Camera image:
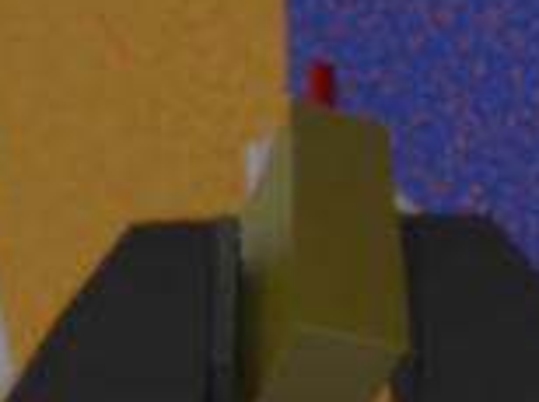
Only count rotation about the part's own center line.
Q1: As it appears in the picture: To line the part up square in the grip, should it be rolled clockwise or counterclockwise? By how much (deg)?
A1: counterclockwise, 20°
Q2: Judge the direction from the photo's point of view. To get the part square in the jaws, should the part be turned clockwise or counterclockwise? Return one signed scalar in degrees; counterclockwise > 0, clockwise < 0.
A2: 20
